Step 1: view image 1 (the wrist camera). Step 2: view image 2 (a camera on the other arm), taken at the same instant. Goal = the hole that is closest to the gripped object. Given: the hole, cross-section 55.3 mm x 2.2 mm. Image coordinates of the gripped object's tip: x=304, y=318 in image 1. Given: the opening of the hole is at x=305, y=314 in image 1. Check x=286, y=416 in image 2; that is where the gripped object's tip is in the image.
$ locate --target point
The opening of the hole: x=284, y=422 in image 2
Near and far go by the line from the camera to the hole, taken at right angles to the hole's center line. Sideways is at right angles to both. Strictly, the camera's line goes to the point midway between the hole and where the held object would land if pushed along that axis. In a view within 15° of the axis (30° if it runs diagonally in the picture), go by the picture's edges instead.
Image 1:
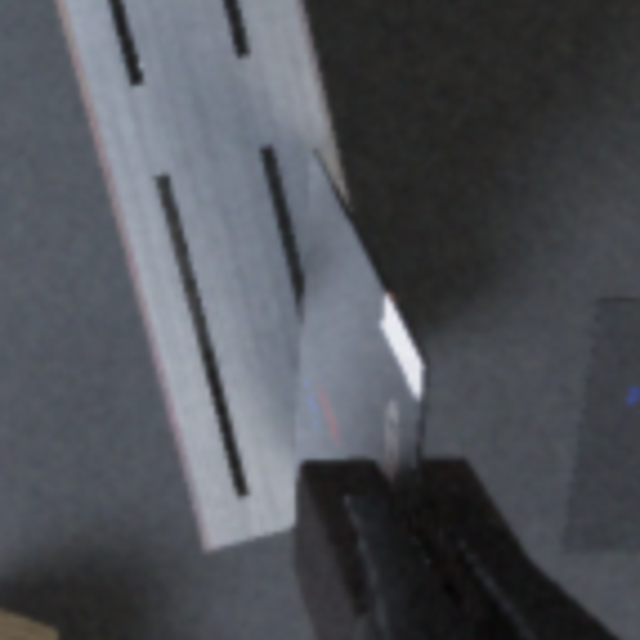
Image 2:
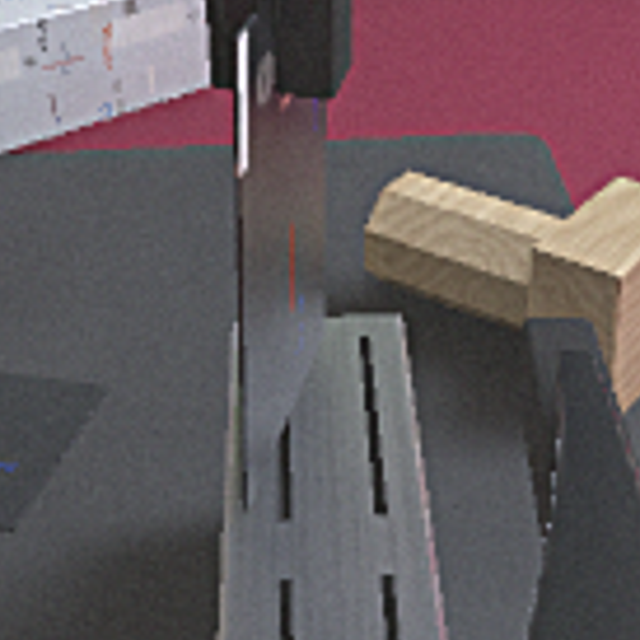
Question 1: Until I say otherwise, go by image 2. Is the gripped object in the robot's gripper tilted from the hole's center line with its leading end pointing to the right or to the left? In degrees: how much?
left, 1.8 degrees

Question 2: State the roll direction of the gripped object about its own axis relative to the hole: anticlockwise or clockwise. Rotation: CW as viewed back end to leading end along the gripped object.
clockwise

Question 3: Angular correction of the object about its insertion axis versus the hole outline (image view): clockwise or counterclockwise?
counterclockwise

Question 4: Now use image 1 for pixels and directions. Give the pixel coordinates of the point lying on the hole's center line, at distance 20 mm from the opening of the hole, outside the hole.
x=328, y=364

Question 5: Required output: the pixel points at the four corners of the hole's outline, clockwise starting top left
x=259, y=149, x=273, y=146, x=347, y=467, x=334, y=471

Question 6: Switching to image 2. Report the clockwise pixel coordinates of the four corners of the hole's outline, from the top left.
x=278, y=340, x=288, y=340, x=291, y=520, x=278, y=521

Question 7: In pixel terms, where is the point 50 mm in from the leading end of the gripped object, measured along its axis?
x=285, y=176

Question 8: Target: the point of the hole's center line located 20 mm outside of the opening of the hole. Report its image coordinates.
x=280, y=331

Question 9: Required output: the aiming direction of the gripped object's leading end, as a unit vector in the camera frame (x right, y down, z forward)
[-0.04, 0.89, 0.46]

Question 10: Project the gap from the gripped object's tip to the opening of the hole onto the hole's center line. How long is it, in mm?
1 mm

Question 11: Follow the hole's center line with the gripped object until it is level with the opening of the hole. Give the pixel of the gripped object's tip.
x=286, y=422

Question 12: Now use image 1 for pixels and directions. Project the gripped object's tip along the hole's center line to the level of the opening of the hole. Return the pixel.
x=303, y=315
